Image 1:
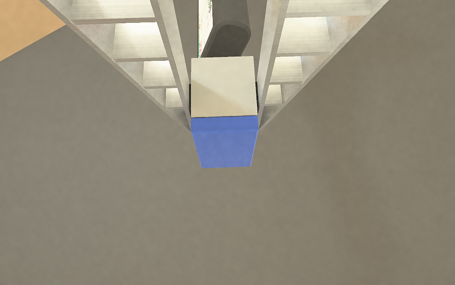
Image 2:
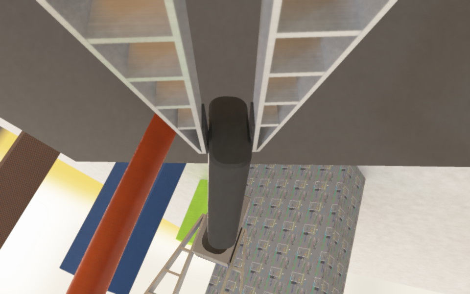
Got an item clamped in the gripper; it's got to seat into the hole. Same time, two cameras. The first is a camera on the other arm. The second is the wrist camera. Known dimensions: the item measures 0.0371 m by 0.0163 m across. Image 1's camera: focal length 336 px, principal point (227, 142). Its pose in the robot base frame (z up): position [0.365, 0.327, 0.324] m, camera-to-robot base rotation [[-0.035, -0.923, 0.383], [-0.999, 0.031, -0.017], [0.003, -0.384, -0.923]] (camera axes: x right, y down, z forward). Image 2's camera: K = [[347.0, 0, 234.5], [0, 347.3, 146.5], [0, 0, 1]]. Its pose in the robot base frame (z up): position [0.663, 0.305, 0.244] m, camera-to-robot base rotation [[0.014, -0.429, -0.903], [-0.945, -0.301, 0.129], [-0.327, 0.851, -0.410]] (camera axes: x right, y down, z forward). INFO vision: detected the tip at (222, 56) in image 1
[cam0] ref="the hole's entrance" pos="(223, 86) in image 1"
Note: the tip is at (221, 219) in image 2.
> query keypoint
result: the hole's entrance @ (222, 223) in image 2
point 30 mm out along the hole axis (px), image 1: (221, 29)
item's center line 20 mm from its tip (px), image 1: (221, 28)
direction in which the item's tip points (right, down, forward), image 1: [0.05, 0.83, -0.56]
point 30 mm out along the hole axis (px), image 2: (220, 212)
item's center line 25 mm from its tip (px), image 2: (223, 199)
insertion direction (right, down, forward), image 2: [0.00, 0.40, 0.92]
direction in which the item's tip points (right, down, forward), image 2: [-0.07, 0.60, 0.80]
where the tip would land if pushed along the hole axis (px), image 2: (222, 224)
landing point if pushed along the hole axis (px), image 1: (223, 85)

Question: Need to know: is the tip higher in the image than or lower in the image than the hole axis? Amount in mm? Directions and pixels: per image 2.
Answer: 0 mm

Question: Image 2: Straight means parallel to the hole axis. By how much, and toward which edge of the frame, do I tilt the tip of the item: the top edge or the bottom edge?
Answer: 13° toward the top edge

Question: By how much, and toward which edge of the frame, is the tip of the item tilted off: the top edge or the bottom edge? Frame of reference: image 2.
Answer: 13° toward the bottom edge

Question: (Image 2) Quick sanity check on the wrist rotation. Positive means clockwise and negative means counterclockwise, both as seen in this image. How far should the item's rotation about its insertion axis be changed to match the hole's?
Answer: 22°

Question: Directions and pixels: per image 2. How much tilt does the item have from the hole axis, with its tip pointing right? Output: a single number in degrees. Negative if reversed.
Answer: -4

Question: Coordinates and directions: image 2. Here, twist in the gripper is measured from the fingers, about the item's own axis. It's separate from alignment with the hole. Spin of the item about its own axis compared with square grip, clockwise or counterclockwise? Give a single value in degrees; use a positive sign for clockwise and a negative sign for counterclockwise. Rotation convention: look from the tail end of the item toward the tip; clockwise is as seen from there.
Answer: -1

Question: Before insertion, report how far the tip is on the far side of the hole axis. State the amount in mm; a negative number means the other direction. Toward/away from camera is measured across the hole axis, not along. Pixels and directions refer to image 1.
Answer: 0
